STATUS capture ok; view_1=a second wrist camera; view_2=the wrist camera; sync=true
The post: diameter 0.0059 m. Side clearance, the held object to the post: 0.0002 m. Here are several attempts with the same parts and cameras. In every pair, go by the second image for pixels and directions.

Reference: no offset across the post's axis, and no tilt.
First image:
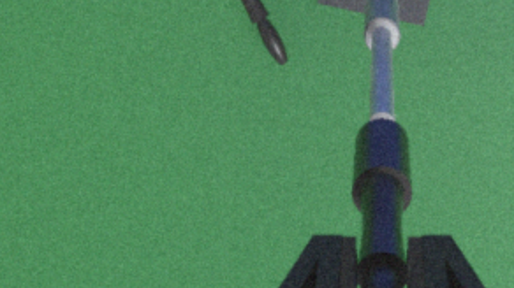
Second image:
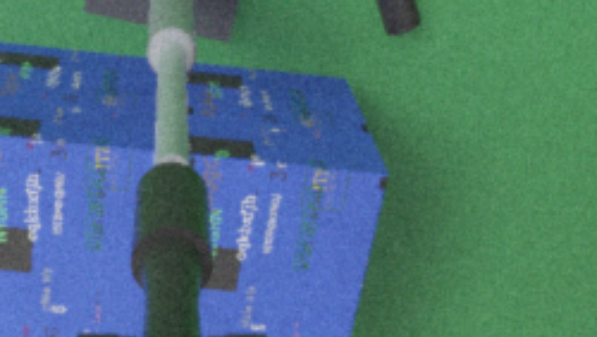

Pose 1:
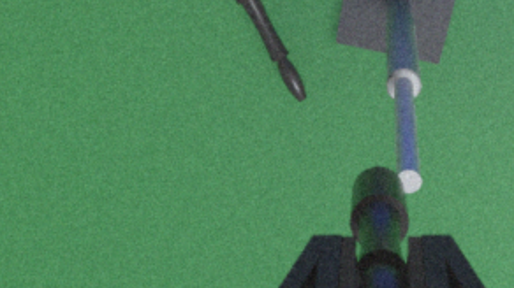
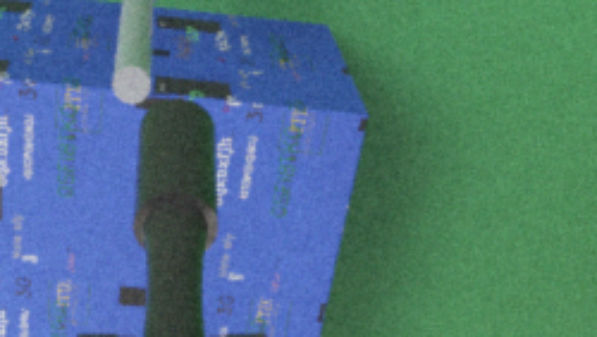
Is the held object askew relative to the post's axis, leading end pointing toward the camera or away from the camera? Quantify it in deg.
Toward, 12°
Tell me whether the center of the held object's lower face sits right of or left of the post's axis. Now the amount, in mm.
Right, 7 mm
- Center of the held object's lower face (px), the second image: x=177, y=131
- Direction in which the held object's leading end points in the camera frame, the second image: [0.01, -0.74, 0.68]

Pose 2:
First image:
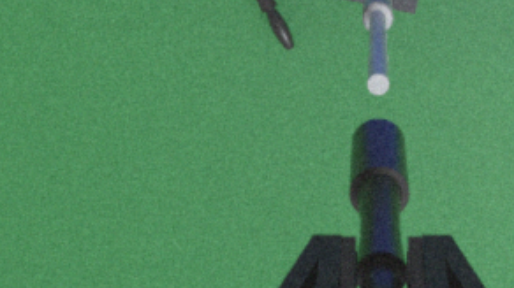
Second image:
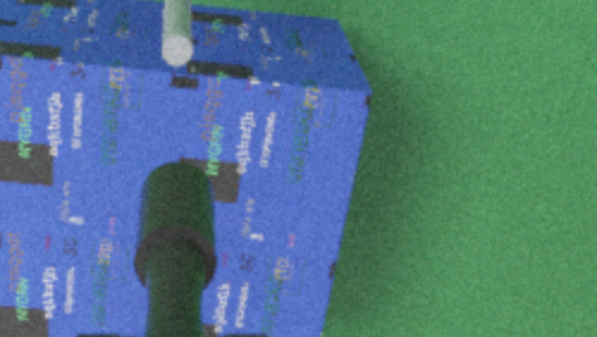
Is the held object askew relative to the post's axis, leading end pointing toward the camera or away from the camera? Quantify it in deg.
0°
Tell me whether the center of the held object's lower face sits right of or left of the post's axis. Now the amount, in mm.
0 mm
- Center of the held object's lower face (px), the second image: x=177, y=195
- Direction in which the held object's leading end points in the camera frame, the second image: [0.01, -0.57, 0.82]

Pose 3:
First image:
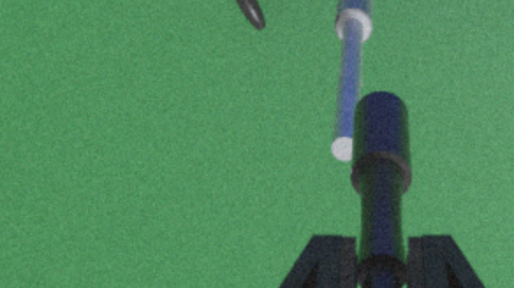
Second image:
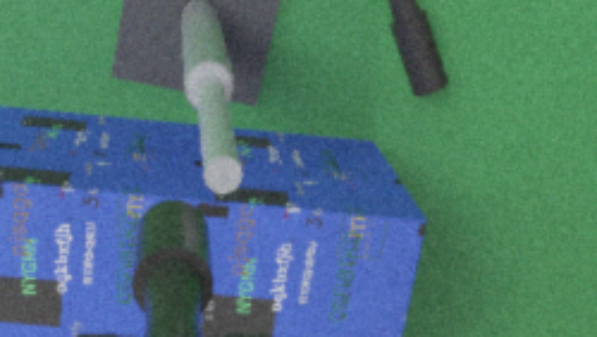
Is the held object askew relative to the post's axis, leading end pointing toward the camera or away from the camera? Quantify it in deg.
Away, 1°
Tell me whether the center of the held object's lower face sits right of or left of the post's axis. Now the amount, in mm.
Left, 9 mm
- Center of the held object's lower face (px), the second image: x=173, y=233
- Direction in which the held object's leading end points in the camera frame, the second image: [0.00, -0.46, 0.89]

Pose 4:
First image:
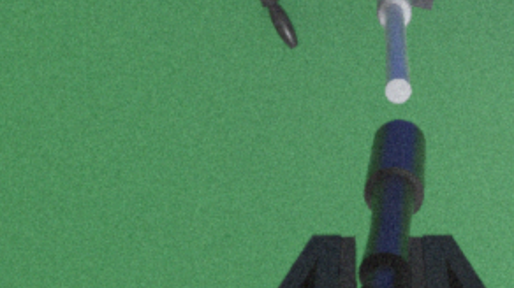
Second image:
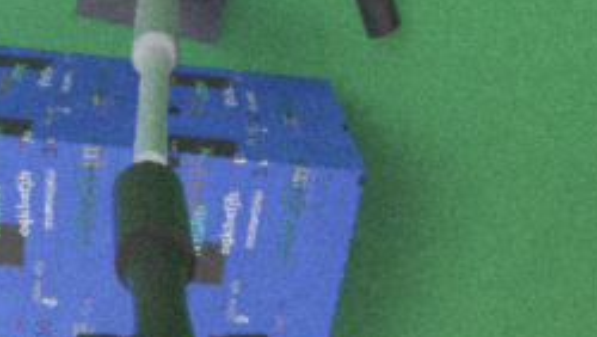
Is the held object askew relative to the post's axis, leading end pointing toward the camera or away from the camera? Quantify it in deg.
0°
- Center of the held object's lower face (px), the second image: x=147, y=194
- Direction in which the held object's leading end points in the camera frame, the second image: [-0.06, -0.57, 0.82]

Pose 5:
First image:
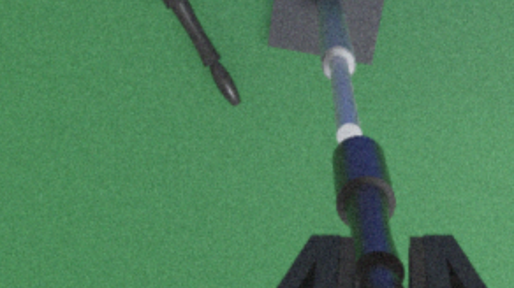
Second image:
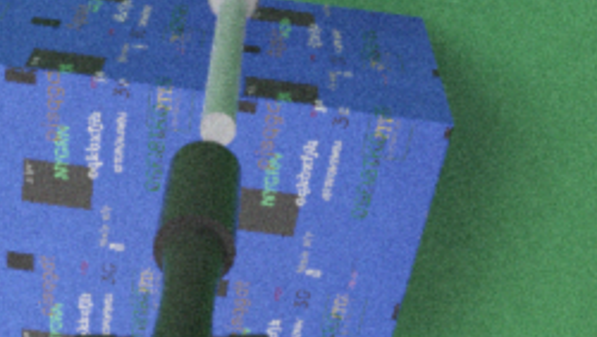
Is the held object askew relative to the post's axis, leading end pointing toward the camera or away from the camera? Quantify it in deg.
0°
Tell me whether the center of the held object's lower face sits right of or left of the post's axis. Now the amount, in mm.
Left, 1 mm
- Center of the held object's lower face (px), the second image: x=204, y=173
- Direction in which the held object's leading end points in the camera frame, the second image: [0.09, -0.63, 0.77]
